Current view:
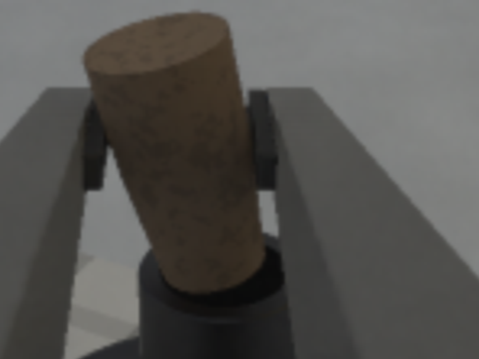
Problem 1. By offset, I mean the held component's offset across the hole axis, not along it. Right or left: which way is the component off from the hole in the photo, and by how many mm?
Left, 1.4 mm
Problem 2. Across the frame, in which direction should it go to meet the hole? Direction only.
right
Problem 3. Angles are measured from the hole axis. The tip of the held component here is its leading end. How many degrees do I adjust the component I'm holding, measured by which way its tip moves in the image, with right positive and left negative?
-13.0°
